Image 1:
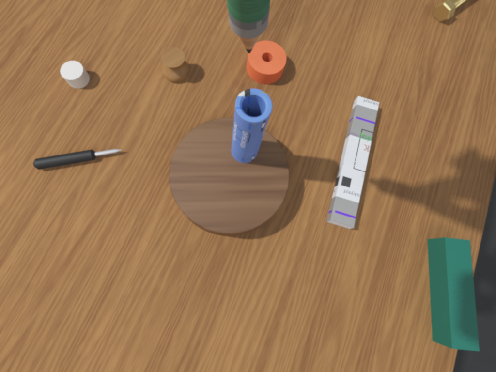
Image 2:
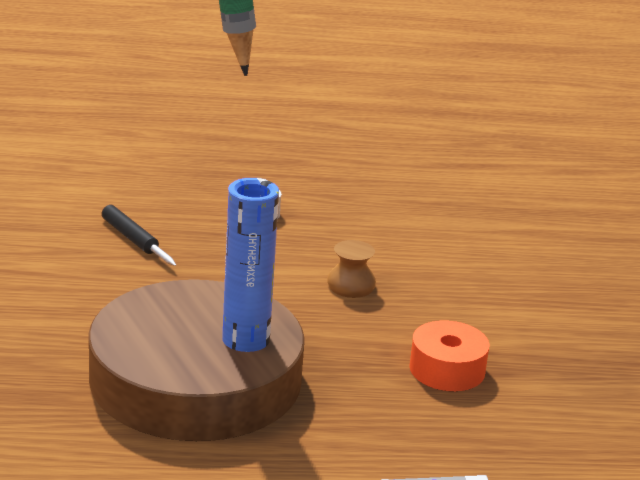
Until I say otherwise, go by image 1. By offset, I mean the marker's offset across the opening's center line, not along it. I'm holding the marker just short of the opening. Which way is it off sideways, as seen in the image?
Left.
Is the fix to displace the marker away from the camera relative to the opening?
Yes
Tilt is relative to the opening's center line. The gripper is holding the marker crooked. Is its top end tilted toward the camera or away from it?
toward
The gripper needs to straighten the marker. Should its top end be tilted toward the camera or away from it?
away
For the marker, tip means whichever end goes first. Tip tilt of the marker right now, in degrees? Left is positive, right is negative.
-4°
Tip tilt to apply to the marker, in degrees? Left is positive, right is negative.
+4°
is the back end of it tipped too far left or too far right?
left
